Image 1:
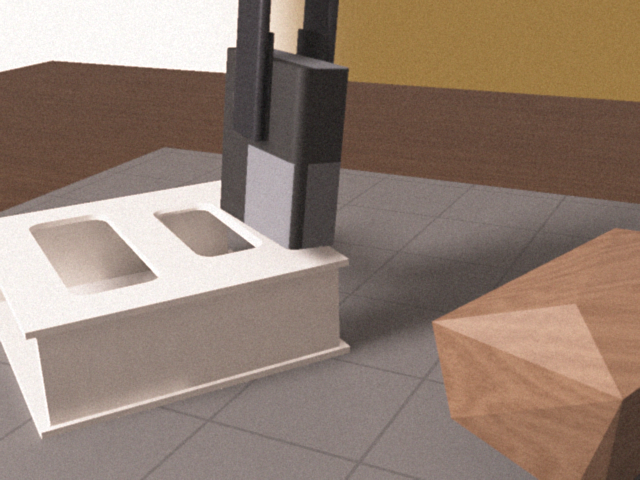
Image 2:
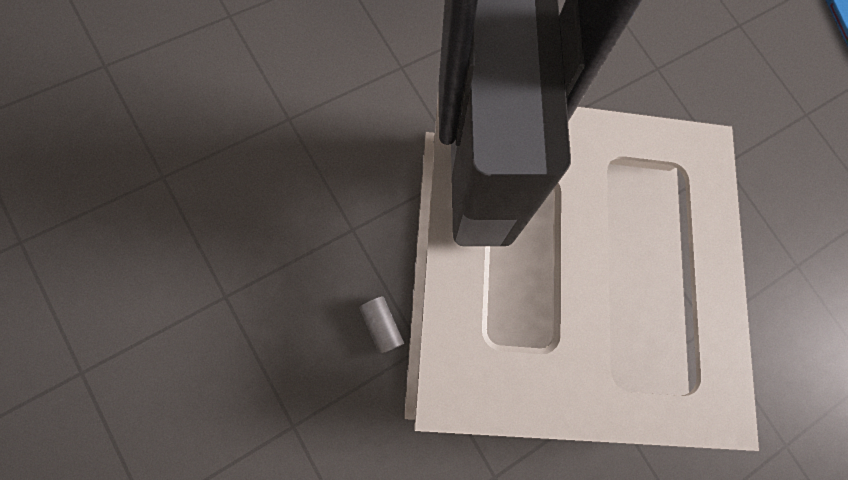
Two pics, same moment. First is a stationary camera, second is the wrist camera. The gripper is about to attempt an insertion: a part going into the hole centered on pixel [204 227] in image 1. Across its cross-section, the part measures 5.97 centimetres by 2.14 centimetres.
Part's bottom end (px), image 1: (274, 225)
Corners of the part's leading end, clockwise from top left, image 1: (216, 207), (261, 203), (337, 245), (288, 251)
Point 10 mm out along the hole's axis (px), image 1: (203, 205)
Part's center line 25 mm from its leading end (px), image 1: (277, 163)
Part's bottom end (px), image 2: (481, 164)
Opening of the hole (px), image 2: (523, 257)
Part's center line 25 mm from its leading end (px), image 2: (491, 132)
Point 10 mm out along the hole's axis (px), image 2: (532, 251)
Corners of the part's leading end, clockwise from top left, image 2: (449, 88), (508, 88), (516, 246), (452, 246)
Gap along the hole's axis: 0.7 cm
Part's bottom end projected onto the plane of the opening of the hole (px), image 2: (477, 171)
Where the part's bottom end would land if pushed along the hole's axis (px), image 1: (274, 241)
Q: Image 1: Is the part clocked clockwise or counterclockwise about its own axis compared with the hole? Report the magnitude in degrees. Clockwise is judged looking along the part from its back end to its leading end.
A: 4° counterclockwise
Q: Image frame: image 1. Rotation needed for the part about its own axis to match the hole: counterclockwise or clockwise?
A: Clockwise
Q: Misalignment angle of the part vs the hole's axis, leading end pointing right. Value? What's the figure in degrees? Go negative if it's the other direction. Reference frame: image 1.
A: -6
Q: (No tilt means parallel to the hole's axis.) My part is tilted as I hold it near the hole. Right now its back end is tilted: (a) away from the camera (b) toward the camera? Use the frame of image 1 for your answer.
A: a
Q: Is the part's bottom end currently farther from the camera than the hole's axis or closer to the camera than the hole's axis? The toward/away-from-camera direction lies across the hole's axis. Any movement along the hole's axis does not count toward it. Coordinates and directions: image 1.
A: Closer
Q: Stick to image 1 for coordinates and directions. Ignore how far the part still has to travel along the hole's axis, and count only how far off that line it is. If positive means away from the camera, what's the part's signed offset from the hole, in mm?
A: -22 mm
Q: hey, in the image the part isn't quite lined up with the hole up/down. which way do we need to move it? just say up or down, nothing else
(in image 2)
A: down
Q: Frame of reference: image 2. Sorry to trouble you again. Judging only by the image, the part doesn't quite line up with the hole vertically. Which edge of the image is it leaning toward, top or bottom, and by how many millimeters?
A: Top, 32 mm
